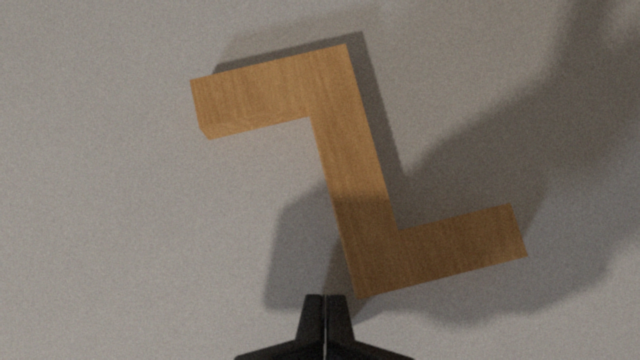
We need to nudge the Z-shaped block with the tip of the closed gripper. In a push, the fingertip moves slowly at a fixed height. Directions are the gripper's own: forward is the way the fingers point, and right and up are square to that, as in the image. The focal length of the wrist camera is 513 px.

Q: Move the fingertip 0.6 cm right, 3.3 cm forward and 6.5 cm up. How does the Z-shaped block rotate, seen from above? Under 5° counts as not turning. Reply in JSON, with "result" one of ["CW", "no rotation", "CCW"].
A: {"result": "no rotation"}
